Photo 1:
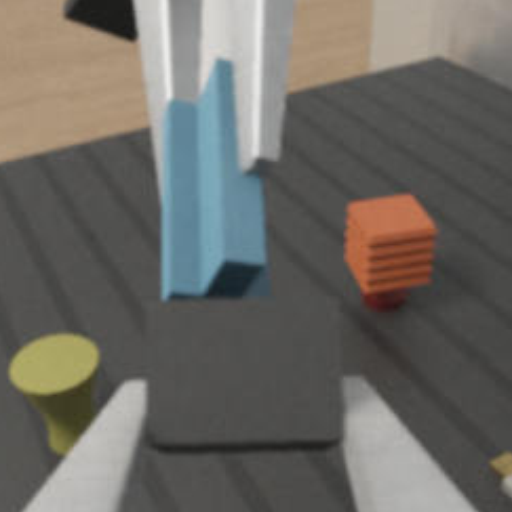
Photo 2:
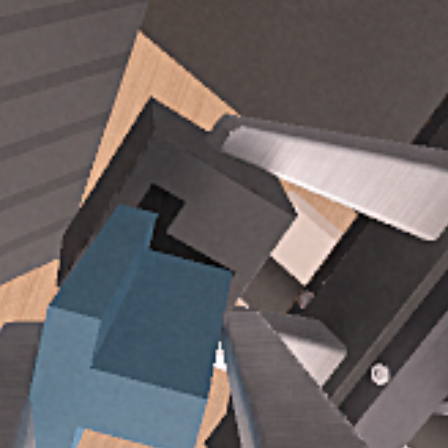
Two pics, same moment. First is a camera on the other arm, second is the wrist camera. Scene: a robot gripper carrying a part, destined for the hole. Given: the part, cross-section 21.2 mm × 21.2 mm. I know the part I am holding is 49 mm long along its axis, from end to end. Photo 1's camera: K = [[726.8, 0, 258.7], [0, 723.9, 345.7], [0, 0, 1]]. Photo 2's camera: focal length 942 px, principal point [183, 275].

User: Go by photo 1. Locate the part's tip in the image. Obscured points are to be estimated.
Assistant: [227, 288]
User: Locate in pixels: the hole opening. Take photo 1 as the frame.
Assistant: [232, 317]
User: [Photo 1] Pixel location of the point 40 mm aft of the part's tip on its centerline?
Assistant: [221, 125]
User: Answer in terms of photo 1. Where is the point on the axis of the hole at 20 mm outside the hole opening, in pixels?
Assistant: [230, 220]
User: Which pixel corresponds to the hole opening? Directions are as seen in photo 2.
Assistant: [172, 262]
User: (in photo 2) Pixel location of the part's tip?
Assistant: [166, 278]
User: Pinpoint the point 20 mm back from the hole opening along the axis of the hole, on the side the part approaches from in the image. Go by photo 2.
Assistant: [179, 312]
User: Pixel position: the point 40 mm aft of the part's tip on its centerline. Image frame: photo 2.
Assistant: [127, 376]
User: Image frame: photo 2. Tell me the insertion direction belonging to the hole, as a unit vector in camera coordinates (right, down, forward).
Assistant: [-0.07, -0.40, 0.91]
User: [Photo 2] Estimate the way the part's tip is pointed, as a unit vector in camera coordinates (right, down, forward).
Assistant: [0.11, -0.32, 0.94]
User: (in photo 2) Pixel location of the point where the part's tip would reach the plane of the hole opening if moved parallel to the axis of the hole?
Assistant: [164, 263]
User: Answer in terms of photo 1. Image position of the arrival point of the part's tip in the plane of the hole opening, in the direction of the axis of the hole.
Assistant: [228, 319]
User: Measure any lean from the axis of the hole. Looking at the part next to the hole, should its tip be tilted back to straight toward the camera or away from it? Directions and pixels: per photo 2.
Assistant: Its tip should be tilted back toward the camera.
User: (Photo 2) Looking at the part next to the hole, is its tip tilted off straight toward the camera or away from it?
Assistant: Its tip is tilted off away from the camera.
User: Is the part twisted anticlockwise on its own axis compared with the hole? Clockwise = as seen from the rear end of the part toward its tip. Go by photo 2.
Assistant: Yes
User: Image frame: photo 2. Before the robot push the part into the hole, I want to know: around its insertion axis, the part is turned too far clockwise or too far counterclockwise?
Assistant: Too far counterclockwise
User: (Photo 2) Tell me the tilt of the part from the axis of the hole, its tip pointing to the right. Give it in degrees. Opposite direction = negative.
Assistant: +10
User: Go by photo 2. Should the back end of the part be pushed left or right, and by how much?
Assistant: Right, 10°
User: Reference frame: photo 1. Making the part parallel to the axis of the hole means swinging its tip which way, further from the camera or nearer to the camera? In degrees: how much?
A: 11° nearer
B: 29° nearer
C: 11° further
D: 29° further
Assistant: C
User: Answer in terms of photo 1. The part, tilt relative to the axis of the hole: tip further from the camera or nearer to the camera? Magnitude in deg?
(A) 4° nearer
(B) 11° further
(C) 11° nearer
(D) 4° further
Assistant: C
